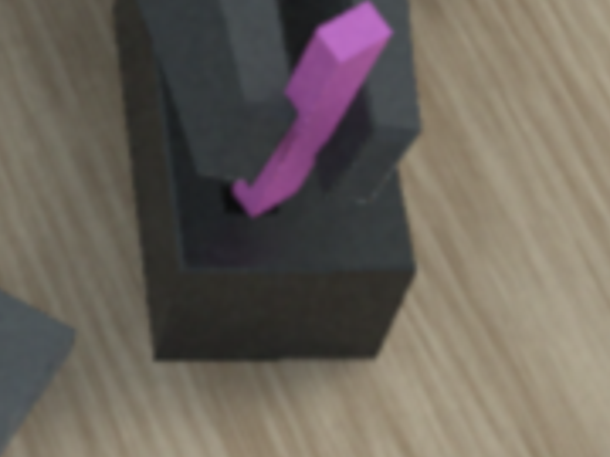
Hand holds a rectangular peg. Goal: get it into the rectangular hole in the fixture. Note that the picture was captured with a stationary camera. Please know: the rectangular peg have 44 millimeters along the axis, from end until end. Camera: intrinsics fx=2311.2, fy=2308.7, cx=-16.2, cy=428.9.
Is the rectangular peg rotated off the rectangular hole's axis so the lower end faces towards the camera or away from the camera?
Away

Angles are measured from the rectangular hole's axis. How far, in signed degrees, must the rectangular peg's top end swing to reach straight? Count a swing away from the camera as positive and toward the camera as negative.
+11°

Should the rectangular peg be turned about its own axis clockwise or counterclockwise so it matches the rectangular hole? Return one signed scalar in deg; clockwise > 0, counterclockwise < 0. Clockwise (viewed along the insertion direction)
+31

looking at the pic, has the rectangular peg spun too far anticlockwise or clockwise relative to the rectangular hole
anticlockwise

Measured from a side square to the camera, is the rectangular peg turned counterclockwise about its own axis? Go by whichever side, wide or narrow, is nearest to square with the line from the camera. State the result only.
No

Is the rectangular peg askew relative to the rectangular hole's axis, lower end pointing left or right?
Left

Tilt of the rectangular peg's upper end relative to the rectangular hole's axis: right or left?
Right

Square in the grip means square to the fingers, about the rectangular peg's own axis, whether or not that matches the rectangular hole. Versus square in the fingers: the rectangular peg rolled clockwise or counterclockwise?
Counterclockwise

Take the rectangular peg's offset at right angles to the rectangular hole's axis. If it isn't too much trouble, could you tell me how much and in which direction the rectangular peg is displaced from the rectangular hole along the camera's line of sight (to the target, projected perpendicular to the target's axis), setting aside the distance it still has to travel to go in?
1.5 mm toward the camera

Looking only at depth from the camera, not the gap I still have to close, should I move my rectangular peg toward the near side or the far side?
Toward the far side.

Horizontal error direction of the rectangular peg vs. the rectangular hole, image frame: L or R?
R

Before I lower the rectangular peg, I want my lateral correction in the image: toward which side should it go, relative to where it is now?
The left.

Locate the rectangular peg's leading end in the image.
[265, 189]

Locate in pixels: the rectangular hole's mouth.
[250, 199]

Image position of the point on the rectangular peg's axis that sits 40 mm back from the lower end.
[345, 48]

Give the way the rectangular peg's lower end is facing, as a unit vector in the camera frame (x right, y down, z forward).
[-0.11, 0.30, 0.95]

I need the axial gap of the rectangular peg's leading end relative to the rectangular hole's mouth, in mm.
4.9 mm

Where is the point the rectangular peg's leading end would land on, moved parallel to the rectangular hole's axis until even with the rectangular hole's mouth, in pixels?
[257, 211]
